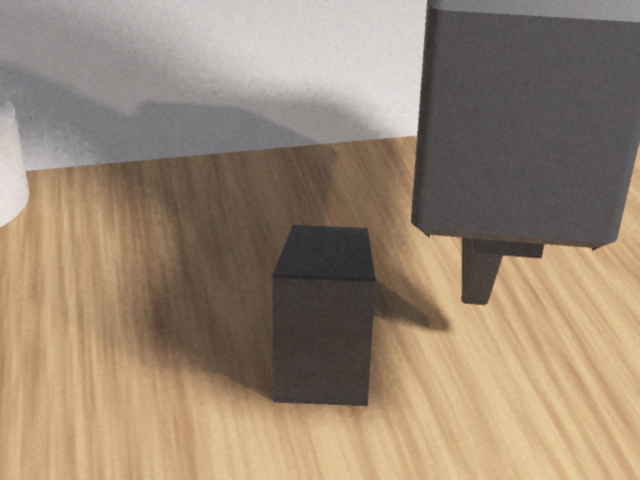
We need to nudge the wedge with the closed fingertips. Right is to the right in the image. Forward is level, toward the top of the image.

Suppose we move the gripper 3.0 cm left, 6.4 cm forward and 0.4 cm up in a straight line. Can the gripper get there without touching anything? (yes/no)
yes
